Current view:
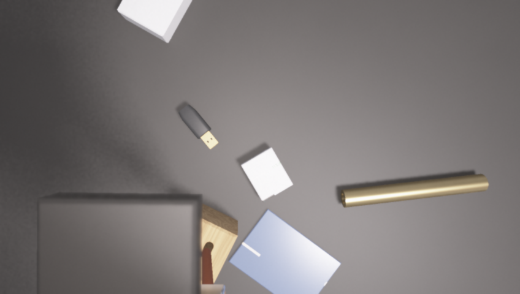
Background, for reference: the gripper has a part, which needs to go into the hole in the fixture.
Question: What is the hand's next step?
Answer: Tilt the part's back end 6° to the left, pivoting on its tip. Twist it 26° clockwise, as seen from its back end. Shift the part 6.6 mm away from the viewer. Then slide it straight in.
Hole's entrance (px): (207, 248)
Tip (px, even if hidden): (206, 255)
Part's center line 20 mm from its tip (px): (206, 268)
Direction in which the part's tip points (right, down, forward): [-0.16, -0.04, 0.99]
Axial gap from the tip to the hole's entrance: 32.9 mm
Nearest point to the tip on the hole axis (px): (202, 266)
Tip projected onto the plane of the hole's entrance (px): (210, 239)
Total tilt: 6°
